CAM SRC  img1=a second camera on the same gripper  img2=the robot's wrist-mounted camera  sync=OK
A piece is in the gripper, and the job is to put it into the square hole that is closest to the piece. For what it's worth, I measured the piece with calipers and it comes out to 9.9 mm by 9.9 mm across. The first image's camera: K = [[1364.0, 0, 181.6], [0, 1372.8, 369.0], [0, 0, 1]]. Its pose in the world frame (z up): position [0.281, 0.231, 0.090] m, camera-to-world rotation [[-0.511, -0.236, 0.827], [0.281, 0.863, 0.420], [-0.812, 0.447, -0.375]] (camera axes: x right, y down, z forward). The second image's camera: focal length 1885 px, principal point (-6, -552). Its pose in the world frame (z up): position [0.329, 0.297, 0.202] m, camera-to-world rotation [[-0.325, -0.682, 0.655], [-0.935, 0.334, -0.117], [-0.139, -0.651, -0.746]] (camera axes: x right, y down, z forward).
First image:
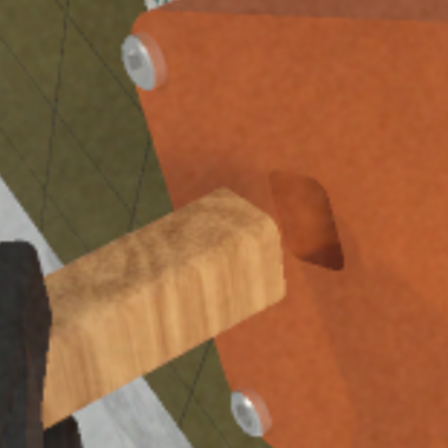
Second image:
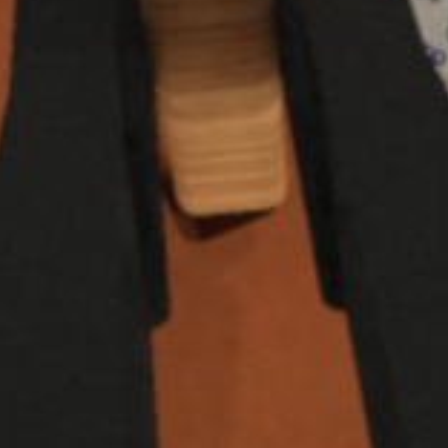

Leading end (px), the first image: (251, 243)
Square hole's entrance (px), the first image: (306, 220)
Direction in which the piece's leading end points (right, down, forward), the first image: [0.81, -0.45, 0.37]
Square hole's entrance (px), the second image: (214, 177)
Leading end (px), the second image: (226, 155)
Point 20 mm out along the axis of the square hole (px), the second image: (202, 93)
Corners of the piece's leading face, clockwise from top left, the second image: (166, 108), (273, 97), (289, 205), (178, 216)
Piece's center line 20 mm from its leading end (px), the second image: (215, 66)
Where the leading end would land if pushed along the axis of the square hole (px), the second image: (230, 185)
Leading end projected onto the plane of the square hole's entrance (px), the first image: (311, 212)

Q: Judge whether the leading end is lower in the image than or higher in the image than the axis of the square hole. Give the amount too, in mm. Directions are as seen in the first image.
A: 0.5 mm higher

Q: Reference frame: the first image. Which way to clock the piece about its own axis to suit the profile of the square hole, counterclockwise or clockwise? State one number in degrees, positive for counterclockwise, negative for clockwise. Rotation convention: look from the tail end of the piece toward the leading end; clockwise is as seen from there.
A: 17

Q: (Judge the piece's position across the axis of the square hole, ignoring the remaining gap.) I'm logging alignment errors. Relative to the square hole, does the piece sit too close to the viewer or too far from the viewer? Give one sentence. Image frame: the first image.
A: It sits too close to the viewer.

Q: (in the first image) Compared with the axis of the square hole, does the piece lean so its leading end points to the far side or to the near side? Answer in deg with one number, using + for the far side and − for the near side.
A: 0
